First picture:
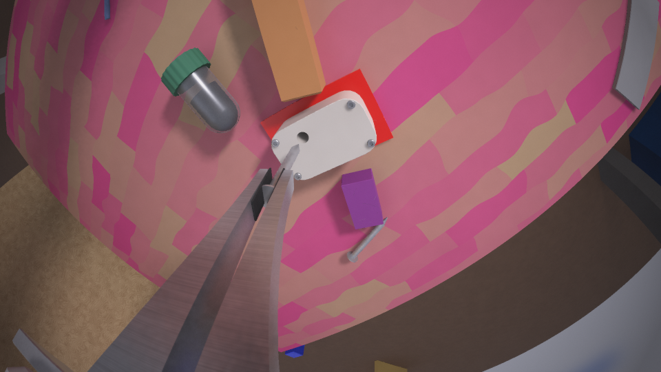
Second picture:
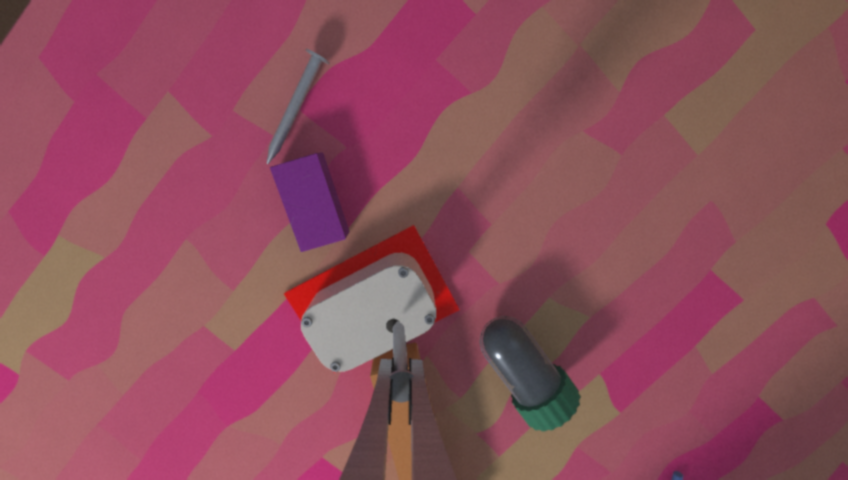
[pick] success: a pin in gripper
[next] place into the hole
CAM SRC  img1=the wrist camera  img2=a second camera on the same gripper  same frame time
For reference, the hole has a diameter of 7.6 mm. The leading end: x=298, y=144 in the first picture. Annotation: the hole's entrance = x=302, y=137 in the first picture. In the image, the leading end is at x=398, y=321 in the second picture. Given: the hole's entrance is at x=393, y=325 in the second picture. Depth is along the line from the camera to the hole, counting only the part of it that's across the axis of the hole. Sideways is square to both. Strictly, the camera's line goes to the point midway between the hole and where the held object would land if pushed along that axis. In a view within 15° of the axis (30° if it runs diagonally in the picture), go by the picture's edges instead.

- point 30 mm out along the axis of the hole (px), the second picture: x=391, y=355
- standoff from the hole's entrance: 2.9 mm
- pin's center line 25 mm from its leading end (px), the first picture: x=287, y=163
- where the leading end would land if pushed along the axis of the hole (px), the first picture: x=299, y=142

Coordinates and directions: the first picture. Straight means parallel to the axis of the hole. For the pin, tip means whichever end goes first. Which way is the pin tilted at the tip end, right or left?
Right

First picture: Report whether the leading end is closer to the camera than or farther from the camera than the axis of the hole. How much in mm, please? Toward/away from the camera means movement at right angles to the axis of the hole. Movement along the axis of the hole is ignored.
4.2 mm farther

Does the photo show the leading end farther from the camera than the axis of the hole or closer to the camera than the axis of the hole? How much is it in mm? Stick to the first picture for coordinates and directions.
4.2 mm farther

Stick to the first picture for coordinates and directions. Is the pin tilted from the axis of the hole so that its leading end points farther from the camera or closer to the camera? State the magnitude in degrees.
1° closer

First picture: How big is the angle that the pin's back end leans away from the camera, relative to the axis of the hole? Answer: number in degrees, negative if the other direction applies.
1
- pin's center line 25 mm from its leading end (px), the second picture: x=399, y=345
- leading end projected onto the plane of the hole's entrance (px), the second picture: x=398, y=319
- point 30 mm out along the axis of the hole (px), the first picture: x=293, y=159
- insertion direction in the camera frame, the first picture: [0.08, -0.53, 0.84]

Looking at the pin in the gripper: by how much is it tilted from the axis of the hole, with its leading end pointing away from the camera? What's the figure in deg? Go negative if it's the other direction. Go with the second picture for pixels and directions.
0

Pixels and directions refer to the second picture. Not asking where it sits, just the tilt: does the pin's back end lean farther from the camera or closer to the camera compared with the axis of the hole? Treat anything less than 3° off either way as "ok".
ok
